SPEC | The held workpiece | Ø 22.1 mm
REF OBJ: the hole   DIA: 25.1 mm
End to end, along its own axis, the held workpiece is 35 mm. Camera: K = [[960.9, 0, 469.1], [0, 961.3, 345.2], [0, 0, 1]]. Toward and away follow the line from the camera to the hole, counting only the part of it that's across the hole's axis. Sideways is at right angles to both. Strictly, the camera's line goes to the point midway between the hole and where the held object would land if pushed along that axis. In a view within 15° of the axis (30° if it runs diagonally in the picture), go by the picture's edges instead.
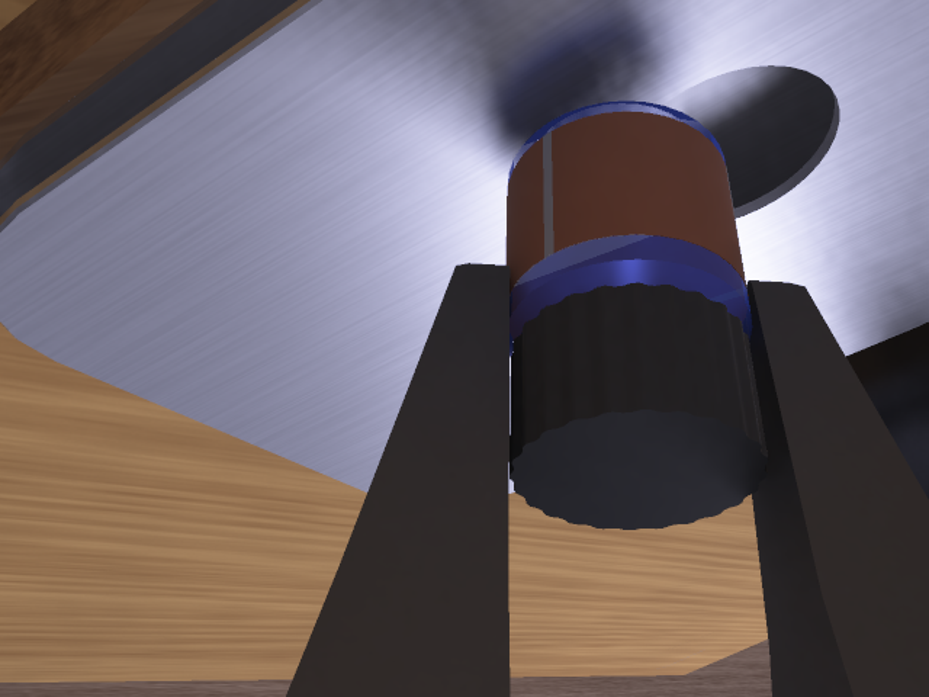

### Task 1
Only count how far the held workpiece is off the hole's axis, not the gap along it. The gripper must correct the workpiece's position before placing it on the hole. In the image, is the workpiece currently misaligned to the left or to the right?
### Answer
To the left
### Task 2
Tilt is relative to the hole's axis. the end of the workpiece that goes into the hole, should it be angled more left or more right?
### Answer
left
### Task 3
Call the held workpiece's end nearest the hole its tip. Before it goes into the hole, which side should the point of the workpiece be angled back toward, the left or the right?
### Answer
It should be angled back toward the left.
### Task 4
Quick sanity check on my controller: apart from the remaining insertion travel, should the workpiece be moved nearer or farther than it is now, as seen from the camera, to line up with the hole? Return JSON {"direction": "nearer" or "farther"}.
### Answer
{"direction": "farther"}
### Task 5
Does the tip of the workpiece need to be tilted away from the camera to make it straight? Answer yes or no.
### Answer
no
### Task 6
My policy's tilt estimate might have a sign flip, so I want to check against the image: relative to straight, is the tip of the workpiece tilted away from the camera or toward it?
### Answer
The tip is tilted away from the camera.
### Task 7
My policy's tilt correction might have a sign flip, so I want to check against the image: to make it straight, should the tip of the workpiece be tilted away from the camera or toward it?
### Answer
The tip should be tilted toward the camera.
